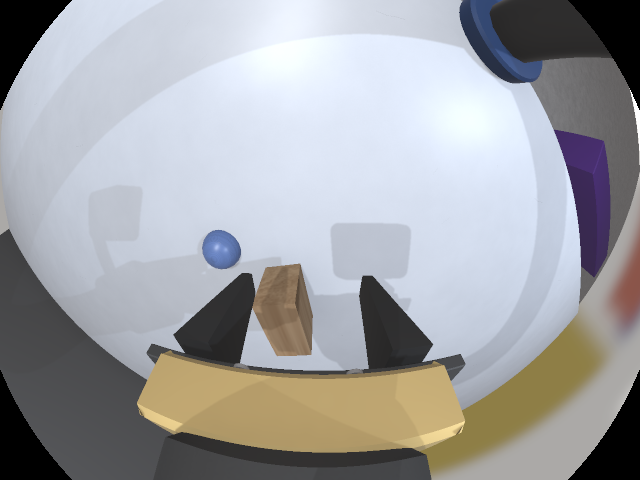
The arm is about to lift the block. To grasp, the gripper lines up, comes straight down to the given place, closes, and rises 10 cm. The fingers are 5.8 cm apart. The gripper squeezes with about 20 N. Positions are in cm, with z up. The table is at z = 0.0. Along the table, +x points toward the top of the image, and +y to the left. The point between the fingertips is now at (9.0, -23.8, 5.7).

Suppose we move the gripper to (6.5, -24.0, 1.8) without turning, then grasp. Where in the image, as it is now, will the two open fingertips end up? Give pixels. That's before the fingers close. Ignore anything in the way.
(274, 278) and (350, 279)

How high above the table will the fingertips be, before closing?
1.8 cm

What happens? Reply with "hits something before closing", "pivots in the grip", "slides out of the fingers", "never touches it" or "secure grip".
hits something before closing
